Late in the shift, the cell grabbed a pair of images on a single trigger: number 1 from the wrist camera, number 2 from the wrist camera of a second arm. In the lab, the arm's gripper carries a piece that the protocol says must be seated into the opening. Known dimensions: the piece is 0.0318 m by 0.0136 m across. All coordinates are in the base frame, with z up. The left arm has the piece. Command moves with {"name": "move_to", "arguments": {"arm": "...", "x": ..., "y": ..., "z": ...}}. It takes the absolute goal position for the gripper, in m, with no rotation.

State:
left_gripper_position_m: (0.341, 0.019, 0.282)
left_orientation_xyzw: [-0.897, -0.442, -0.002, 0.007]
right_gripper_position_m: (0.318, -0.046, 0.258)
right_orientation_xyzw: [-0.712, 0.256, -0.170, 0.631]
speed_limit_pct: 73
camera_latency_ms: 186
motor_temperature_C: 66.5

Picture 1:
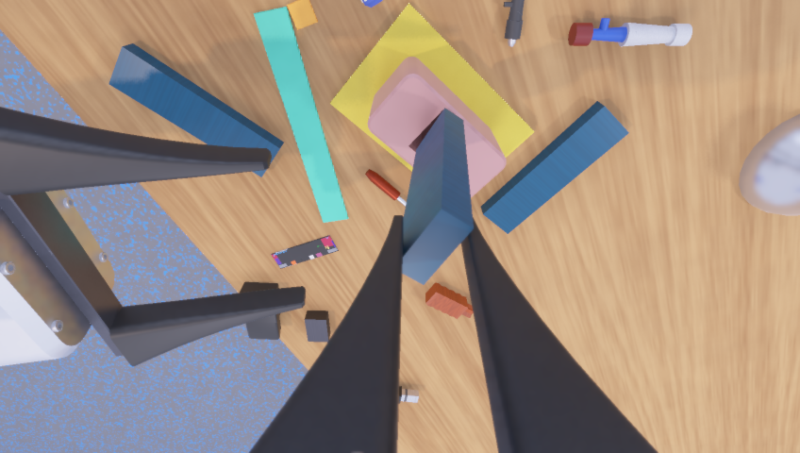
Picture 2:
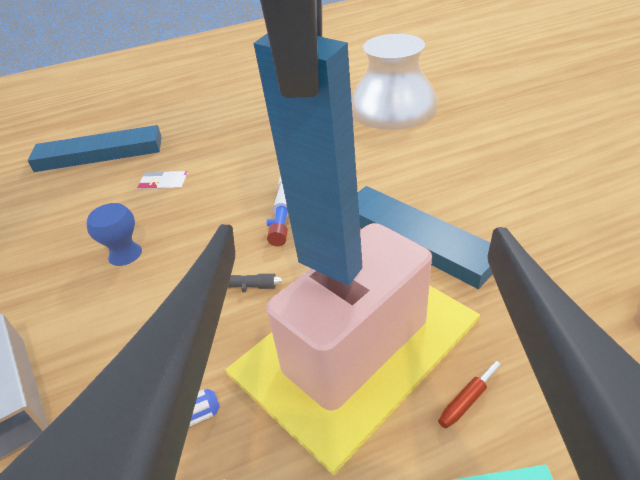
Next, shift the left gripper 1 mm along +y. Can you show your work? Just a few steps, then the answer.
Now at (0.341, 0.019, 0.282)
Move by (0.000, 0.001, 0.000)
x: 0.341 + 0.000 = 0.341
y: 0.019 + 0.001 = 0.020
z: 0.282 + 0.000 = 0.282
Final answer: {"name": "move_to", "arguments": {"arm": "left", "x": 0.341, "y": 0.020, "z": 0.282}}
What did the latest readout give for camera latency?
186 ms
